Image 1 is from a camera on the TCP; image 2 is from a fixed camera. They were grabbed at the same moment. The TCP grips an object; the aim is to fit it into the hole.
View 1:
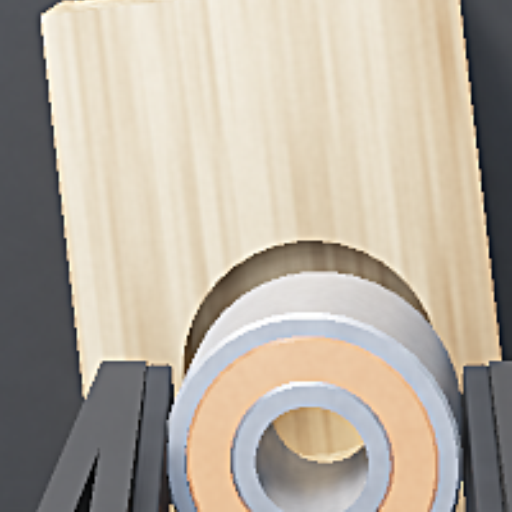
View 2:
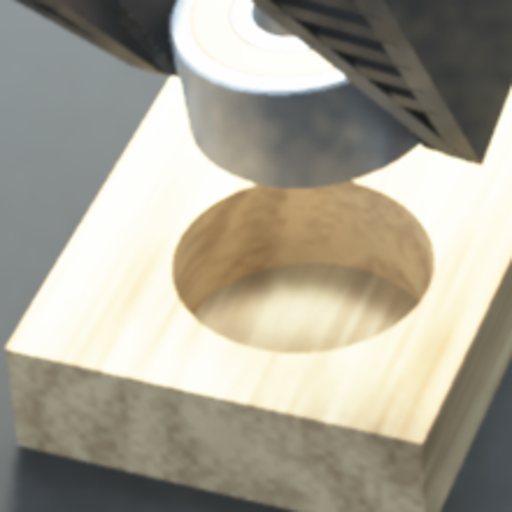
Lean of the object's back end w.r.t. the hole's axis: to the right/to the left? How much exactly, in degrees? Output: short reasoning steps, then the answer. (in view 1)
Leading end at [323, 409]
10 mm back along its center line: [311, 462]
If it were straight, that would be at [323, 459]
The difference has a component of 12.1 px to the left
At about 13.99 px/mm, that's 12.1 / 13.99 = 0.9 mm
Its back end leans asin(0.9 / 10) = 5° that way, so its leading end points to the right
Answer: left, 5°
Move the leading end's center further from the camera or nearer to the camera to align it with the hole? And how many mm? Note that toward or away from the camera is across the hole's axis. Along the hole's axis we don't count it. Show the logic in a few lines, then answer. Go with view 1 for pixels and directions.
View 1: leading end at [323, 409], hole at [311, 369]
View 2: leading end at [316, 104], hole at [302, 262]
Let g be the gap along the axis, d the offset away from view 1's camera, and s the offset to the right in view 1
s ≈ 1.0 mm
In view 1 it looks 2.9 mm out along the axis: 0.31 g + 0.95 d - 0.01 s = 2.9
In view 2 it looks 12.9 mm out along the axis: 0.75 g - 0.58 d - 0.32 s = 12.9
Solving: g = 16.0 mm, d = -2.1 mm
Answer: further, 2.1 mm
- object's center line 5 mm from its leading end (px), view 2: [308, 56]
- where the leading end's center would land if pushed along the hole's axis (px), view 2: [324, 250]
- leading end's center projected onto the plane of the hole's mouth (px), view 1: [322, 344]
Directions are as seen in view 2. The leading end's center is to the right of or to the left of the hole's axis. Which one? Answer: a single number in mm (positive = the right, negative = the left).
1.9
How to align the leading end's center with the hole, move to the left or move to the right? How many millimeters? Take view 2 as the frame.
left, 1.9 mm
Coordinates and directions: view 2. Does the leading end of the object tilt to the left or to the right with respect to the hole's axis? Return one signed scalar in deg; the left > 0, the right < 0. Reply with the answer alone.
-5
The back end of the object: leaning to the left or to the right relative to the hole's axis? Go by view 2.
left
